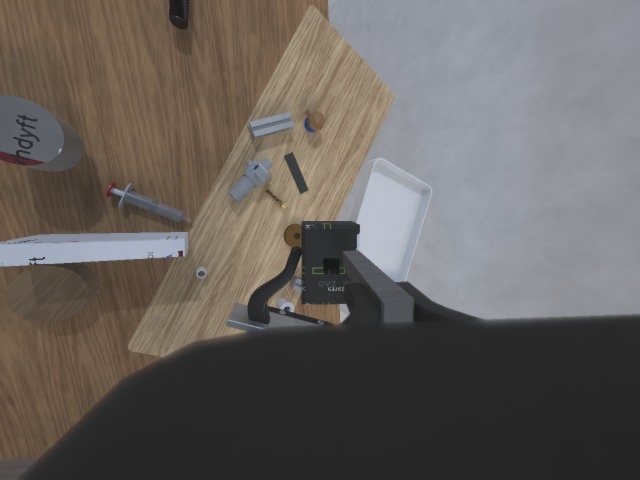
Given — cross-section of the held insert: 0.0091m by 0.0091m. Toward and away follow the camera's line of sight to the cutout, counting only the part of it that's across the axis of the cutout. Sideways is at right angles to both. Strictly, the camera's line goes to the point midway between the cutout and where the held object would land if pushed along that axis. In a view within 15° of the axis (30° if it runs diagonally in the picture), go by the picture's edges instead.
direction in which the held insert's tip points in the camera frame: [-0.04, -0.15, 0.99]
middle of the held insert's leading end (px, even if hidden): (350, 258)
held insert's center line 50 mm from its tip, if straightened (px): (376, 292)

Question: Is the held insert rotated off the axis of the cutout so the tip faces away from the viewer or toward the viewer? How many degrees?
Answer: away, 0.7 deg
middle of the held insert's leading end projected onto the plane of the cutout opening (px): (348, 256)
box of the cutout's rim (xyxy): [323, 258, 339, 274]
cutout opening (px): (331, 266)

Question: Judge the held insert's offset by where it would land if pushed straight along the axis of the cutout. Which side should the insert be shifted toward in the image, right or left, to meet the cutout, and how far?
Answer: Left, 12.1 mm

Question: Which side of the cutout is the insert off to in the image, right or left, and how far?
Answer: Right, 12.1 mm

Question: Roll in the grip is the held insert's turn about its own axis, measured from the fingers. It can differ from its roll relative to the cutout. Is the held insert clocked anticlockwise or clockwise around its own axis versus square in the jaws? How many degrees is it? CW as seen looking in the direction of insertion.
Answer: anticlockwise, 1.0 deg
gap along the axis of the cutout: 5.5 mm

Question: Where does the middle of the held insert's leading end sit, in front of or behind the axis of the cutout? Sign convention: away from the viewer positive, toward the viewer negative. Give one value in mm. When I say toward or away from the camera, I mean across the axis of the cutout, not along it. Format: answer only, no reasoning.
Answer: -0.5
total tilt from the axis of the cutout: 1.0 deg
